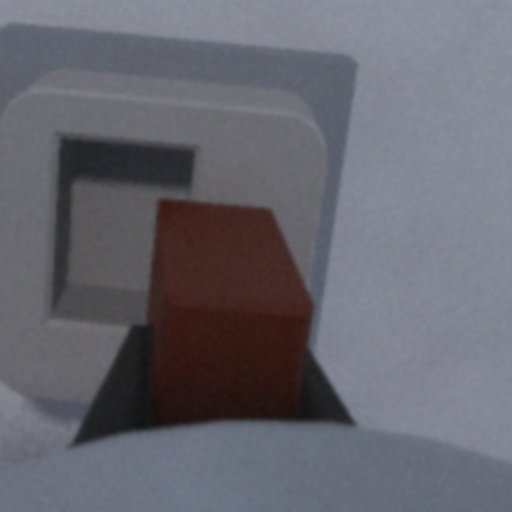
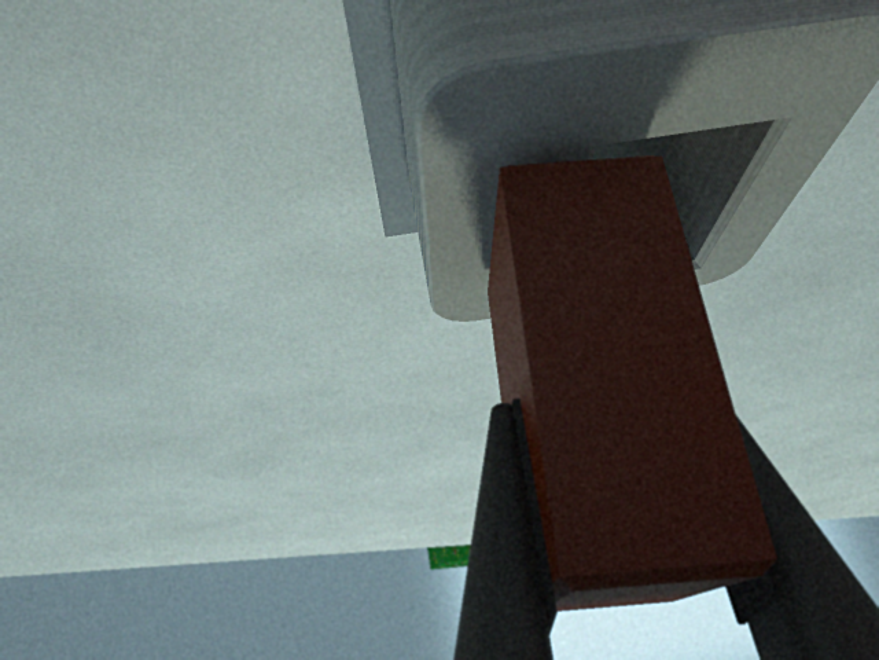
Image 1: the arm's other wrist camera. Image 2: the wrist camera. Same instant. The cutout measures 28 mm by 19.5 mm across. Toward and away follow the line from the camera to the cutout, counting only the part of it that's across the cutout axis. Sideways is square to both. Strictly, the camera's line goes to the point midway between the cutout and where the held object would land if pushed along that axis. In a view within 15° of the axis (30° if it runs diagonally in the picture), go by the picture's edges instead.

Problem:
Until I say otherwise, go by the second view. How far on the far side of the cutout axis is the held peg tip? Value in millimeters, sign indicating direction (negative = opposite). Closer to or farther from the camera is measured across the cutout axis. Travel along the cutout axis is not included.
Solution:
-8.9

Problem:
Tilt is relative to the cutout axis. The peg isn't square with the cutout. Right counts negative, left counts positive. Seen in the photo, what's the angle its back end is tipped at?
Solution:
4°

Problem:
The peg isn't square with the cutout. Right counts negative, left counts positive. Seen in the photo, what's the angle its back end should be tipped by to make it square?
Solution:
-4°

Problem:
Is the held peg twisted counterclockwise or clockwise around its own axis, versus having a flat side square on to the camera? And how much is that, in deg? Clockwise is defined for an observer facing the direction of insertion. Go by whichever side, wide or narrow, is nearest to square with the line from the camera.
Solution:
clockwise, 14 deg

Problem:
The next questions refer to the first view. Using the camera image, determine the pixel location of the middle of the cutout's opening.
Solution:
(119, 239)

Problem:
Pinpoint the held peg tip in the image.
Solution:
(204, 282)

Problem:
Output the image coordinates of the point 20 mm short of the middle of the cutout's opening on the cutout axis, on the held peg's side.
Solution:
(103, 285)

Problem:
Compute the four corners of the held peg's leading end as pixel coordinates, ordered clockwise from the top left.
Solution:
(164, 203), (262, 212), (242, 356), (149, 349)

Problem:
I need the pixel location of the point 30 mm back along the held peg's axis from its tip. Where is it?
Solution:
(219, 369)

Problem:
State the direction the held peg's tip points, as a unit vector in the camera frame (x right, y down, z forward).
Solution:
[-0.03, -0.35, 0.94]

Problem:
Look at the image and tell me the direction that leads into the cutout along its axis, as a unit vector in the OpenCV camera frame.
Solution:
[0.05, -0.34, 0.94]

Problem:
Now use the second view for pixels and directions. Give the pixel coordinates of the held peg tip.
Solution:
(561, 226)

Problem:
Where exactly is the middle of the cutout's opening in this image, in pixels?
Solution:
(655, 217)

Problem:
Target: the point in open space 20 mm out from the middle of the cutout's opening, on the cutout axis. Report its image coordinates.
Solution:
(709, 364)

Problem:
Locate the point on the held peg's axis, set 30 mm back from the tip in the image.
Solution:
(610, 486)

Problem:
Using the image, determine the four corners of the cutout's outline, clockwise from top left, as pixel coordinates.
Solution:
(598, 151), (779, 125), (696, 265), (562, 286)

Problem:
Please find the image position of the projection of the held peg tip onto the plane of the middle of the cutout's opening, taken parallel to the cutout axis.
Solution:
(556, 211)

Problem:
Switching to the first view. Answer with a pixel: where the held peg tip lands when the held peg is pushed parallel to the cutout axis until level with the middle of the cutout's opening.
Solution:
(204, 277)
